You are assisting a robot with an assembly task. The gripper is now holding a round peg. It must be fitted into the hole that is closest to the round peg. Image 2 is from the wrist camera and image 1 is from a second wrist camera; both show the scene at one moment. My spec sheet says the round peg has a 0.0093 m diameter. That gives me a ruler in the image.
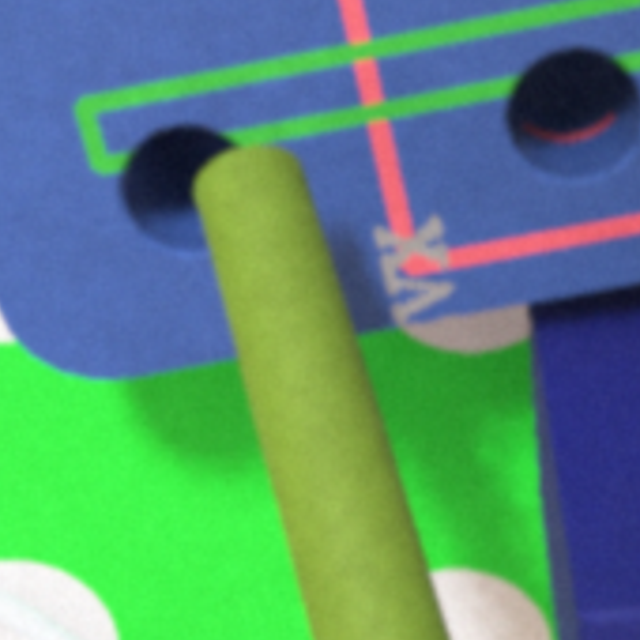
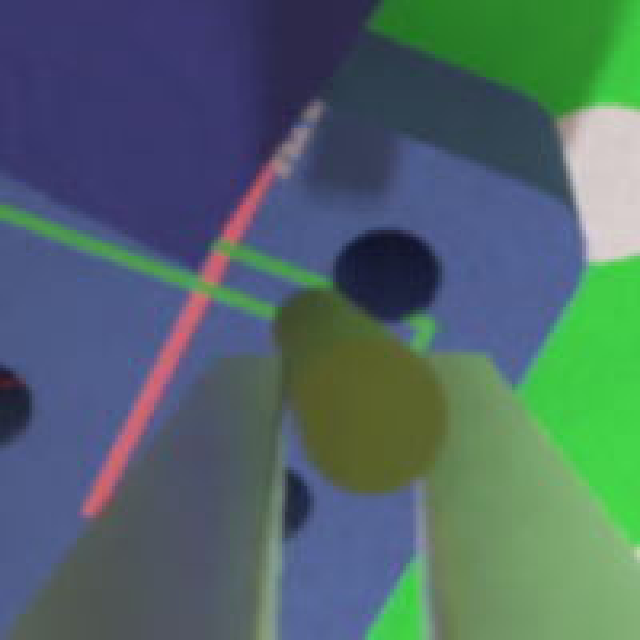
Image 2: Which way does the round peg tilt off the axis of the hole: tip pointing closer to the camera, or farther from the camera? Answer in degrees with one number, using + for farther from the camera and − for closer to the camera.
+33

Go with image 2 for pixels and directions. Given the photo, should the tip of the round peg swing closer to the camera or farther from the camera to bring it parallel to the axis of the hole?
closer

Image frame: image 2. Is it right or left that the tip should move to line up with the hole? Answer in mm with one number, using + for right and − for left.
+7.8

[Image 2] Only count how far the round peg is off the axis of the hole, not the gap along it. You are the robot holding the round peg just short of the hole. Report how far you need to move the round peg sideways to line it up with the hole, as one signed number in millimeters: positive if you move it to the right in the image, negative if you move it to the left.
+7.8 mm

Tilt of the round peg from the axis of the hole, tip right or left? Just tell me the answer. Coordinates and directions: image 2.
left

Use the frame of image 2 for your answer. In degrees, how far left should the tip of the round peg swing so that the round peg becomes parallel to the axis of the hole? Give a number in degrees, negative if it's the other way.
-4

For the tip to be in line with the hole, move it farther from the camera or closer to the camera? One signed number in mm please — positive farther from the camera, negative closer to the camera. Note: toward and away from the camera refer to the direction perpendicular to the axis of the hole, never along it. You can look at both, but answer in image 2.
+0.1
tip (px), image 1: (249, 182)
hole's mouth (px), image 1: (189, 191)
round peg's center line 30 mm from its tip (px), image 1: (338, 488)
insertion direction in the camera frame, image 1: [-0.02, -0.36, 0.93]
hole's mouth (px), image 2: (386, 276)
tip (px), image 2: (314, 332)
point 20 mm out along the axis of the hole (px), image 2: (391, 397)
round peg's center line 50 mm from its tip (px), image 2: (346, 379)
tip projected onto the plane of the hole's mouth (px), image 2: (316, 276)
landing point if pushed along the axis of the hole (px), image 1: (259, 143)

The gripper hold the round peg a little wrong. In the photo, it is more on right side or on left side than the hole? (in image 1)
Right side

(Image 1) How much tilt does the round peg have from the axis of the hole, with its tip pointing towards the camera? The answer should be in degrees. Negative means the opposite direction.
+25
